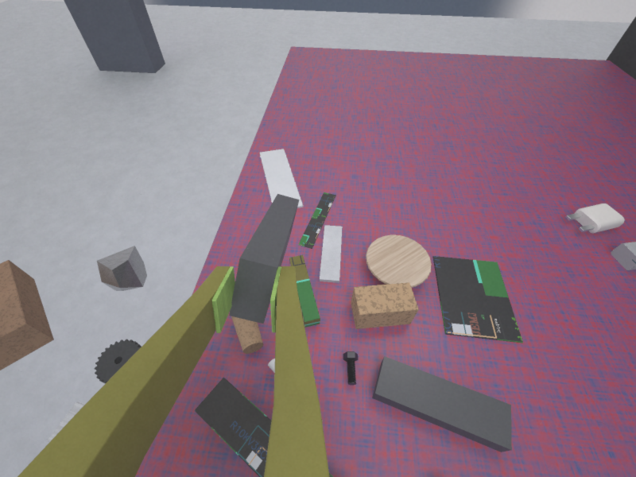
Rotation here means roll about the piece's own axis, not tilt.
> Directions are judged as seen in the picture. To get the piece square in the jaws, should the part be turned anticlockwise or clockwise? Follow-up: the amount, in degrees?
Anticlockwise, 15 degrees
